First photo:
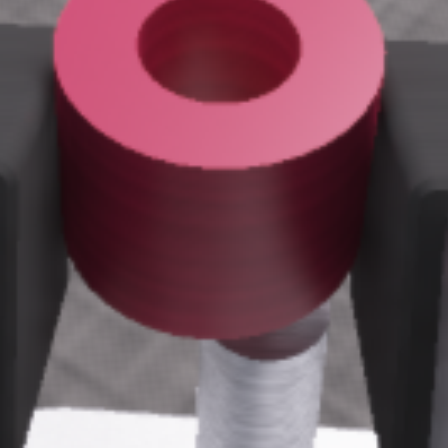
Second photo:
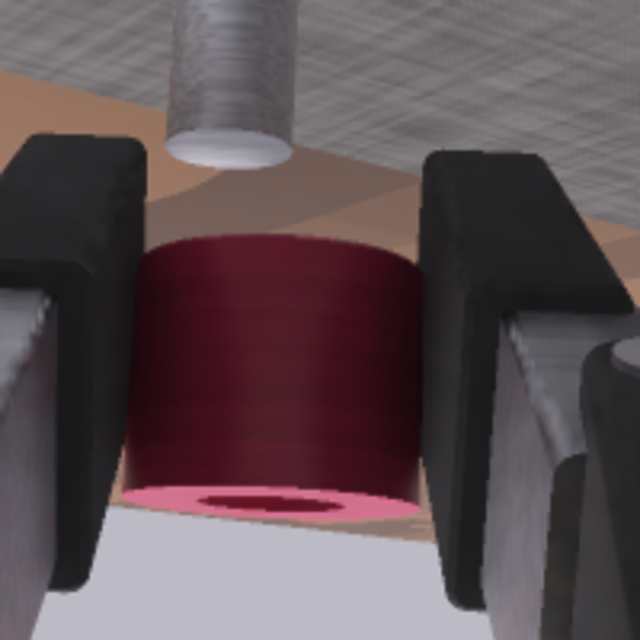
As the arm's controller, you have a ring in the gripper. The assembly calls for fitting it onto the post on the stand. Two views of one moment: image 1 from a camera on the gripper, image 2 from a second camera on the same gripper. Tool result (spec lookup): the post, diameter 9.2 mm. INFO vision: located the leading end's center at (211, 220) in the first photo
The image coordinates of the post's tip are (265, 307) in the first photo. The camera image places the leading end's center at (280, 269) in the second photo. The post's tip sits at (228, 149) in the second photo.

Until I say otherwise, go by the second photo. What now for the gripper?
Move the ring 4.1 mm to the left. Then guide it straight on.
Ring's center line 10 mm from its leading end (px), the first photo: (216, 117)
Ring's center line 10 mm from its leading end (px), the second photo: (274, 410)
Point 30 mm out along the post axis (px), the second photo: (206, 578)
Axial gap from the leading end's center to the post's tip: 8.6 mm
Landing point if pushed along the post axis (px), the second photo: (285, 153)
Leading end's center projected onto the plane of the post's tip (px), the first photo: (208, 299)
